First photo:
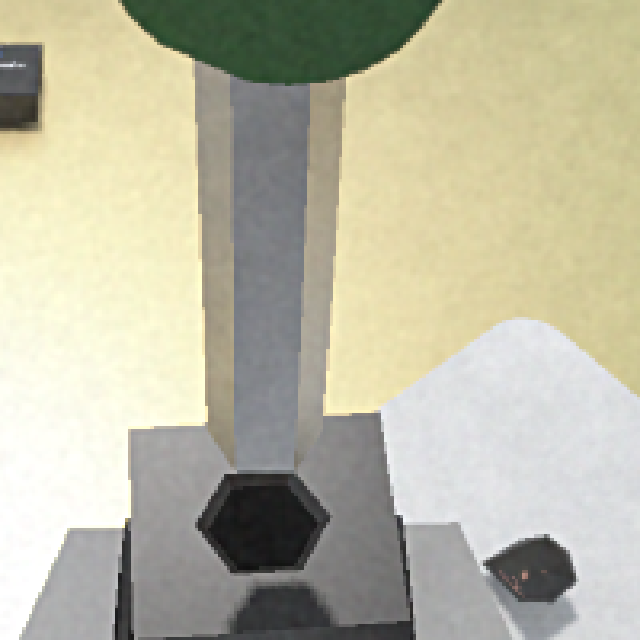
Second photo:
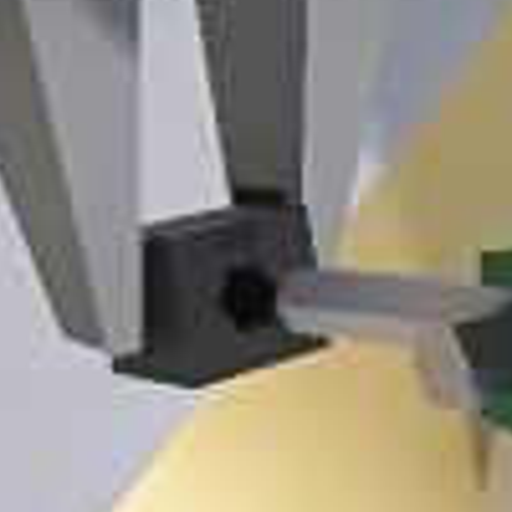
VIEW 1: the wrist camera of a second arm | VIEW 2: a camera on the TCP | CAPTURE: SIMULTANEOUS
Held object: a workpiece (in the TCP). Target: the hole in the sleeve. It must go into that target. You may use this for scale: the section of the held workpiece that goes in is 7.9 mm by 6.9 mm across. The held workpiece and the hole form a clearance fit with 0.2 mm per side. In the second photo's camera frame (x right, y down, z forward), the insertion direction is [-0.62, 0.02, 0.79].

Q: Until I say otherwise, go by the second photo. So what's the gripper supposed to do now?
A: Turn the workpiece 4.8 degrees anticlockwise, as seen from its back end. Then slide it straight in.
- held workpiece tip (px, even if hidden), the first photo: (264, 433)
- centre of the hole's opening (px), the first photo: (263, 520)
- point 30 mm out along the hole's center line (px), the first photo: (263, 254)
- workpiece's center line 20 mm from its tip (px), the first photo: (268, 234)
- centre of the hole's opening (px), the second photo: (252, 295)
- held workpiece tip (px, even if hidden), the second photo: (302, 298)
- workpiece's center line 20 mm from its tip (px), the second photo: (403, 309)
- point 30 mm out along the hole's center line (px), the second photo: (396, 305)
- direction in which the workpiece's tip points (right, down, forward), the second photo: [-0.61, 0.00, 0.79]
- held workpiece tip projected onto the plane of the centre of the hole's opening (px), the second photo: (251, 295)
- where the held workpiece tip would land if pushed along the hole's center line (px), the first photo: (264, 520)
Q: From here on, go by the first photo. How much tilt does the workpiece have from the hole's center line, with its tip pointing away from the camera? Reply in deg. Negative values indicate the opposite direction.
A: -0.8
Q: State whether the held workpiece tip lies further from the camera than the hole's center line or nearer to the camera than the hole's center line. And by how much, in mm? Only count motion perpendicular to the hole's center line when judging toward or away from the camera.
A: 0.0 mm
